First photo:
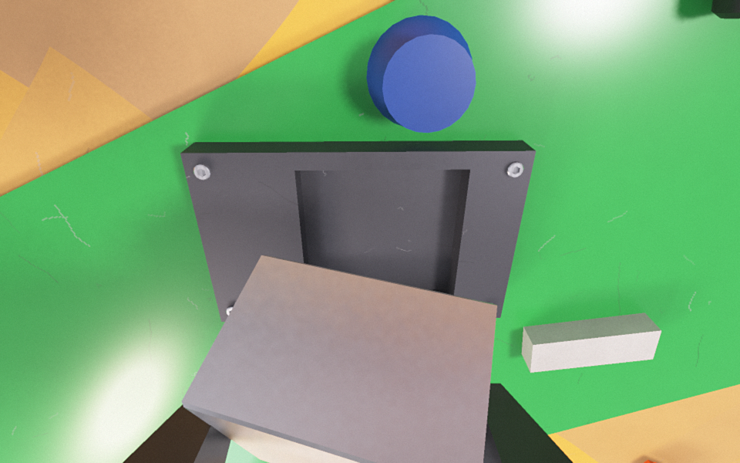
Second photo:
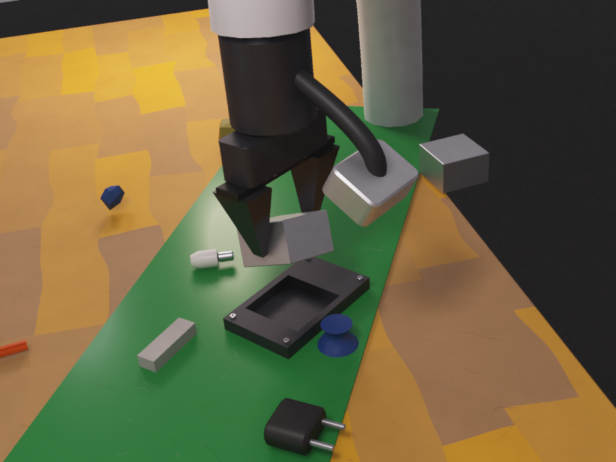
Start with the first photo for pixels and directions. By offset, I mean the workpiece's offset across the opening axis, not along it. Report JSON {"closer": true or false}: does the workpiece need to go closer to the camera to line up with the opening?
{"closer": true}

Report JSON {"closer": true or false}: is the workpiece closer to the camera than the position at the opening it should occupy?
{"closer": false}

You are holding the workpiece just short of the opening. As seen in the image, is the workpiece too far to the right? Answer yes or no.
No

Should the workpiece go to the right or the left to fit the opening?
It should go to the right.

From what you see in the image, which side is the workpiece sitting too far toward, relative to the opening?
The left

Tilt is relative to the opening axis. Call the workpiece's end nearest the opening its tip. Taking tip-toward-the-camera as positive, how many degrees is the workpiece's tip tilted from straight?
21 degrees

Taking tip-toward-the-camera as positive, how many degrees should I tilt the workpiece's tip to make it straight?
-21 degrees

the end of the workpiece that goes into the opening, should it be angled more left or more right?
left

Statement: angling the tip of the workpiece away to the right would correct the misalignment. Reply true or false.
false
